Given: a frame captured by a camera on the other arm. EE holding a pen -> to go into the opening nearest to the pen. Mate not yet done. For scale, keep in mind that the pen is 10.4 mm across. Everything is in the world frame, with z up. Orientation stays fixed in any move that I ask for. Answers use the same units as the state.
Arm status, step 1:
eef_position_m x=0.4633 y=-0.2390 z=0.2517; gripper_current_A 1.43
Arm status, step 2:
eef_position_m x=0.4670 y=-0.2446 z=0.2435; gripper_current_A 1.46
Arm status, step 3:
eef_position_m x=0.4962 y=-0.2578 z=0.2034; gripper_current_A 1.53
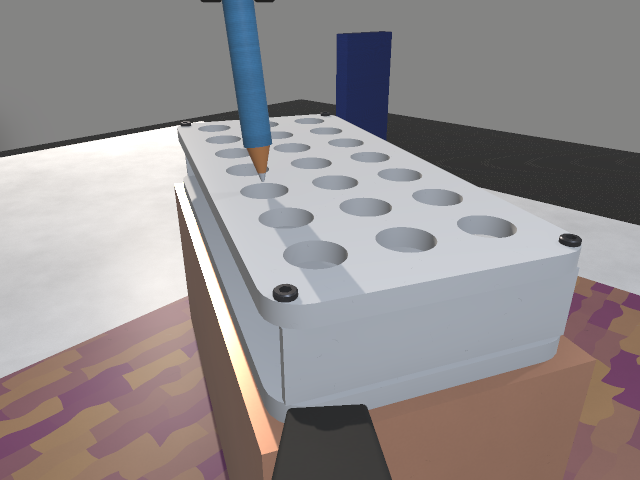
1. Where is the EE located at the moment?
x=0.4962 y=-0.2578 z=0.2034
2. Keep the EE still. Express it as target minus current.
x=0.0000 y=0.0000 z=0.0000
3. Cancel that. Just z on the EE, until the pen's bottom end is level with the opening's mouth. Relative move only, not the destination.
x=0.0000 y=0.0000 z=-0.0031
